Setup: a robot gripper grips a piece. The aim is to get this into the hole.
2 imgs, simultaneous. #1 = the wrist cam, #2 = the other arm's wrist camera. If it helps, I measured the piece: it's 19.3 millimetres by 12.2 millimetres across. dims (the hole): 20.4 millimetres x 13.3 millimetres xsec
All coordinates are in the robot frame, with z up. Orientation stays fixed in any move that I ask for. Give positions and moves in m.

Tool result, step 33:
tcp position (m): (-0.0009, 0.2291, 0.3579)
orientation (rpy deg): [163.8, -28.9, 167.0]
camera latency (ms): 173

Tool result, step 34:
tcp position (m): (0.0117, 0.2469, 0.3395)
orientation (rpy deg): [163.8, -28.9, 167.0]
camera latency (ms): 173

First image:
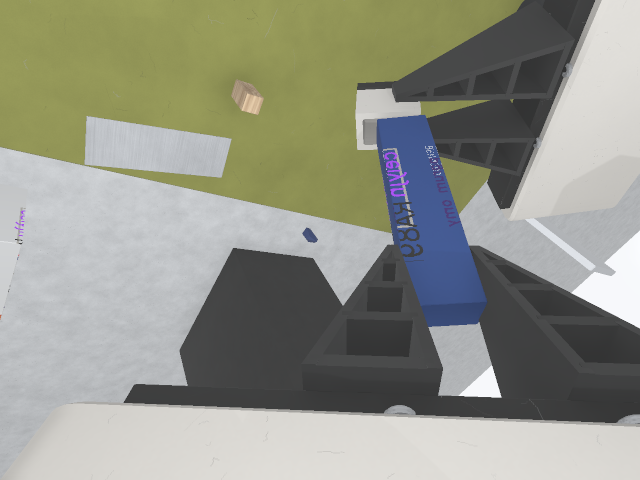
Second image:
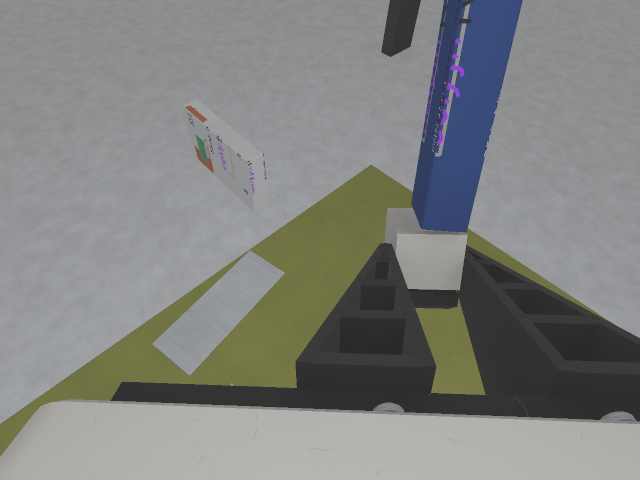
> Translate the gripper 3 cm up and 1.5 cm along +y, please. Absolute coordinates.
(0.0117, 0.2619, 0.3695)

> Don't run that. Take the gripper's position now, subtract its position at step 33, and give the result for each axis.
(0.0126, 0.0178, -0.0184)
